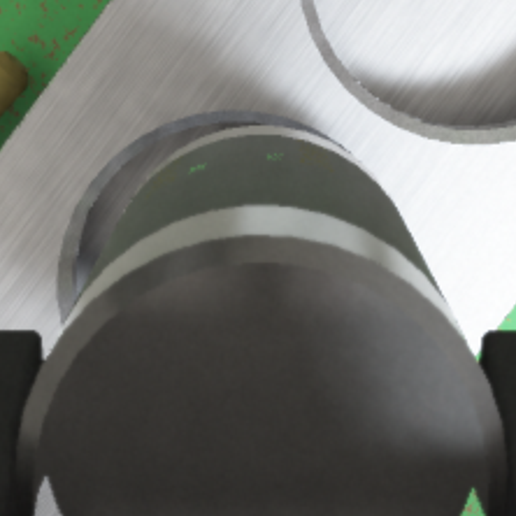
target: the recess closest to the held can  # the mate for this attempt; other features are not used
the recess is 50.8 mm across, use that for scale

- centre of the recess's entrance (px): (234,287)
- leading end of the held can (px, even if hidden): (261,273)
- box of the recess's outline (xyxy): [70, 123, 399, 448]
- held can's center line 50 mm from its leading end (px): (261,382)
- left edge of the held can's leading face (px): (124,273)
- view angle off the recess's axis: 14°
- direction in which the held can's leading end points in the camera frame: [0.00, -0.06, 1.00]
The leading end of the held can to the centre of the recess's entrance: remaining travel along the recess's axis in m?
Unclear from nearly end-on: probably 0.000 to 0.013 m. A look from the side would help.
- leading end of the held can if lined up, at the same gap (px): (233,304)
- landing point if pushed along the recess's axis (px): (261,257)
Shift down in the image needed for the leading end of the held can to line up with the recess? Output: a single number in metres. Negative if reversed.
0.005
